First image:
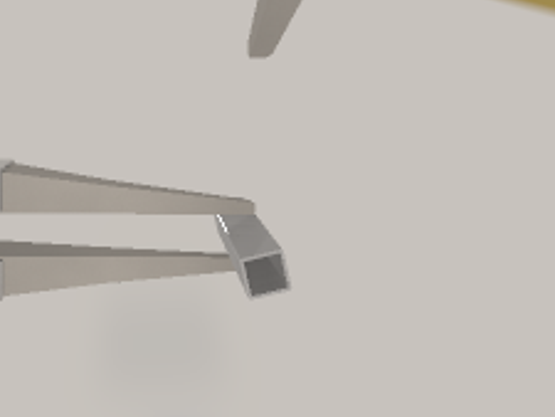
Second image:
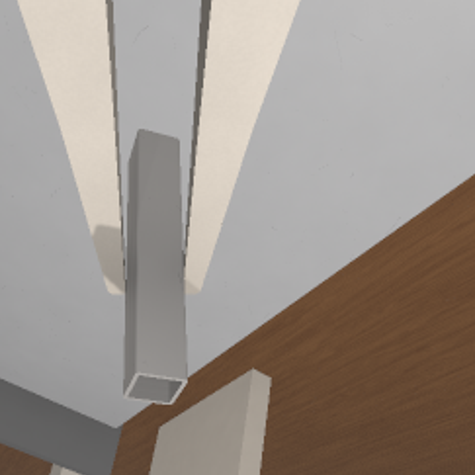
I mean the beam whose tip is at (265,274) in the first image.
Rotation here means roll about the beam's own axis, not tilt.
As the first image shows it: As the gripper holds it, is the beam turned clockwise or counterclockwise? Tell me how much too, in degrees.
16° counterclockwise
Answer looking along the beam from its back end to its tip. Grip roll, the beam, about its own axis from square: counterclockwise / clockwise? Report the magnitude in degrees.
16° clockwise
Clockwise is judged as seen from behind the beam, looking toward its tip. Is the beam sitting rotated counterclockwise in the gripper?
No
